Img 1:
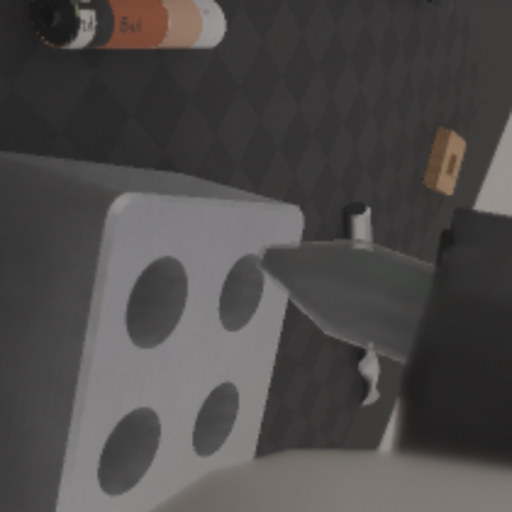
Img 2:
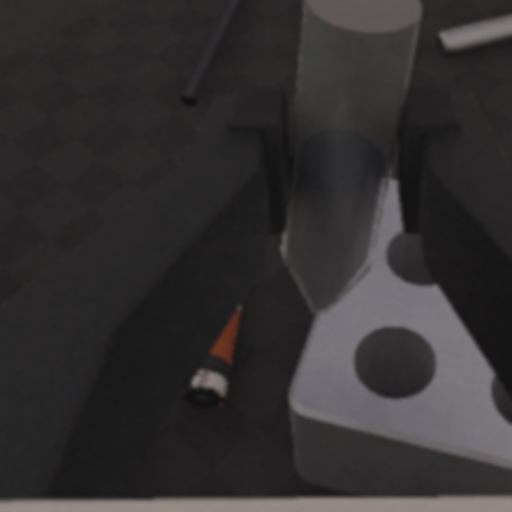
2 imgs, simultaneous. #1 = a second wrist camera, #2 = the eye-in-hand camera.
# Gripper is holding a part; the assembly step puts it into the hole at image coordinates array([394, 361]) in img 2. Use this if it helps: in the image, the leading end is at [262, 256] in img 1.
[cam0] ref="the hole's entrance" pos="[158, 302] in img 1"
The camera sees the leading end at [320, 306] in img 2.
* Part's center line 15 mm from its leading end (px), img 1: [344, 286]
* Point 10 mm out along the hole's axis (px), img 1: [206, 318]
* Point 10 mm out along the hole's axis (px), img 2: [396, 334]
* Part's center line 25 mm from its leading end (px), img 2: [334, 211]
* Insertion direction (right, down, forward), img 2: [0.00, 0.71, 0.70]
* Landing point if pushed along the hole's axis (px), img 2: [323, 363]
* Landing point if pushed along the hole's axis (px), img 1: [156, 225]
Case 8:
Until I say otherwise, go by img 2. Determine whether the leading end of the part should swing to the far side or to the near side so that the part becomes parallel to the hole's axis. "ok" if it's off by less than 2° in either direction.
Far side
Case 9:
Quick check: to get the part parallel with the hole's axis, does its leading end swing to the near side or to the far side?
Far side
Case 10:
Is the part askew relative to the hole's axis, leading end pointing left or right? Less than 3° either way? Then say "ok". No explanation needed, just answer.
Left
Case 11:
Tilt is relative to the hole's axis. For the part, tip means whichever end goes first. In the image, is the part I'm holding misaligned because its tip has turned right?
No
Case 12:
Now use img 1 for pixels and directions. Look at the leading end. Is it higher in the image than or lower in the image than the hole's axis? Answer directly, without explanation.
Higher
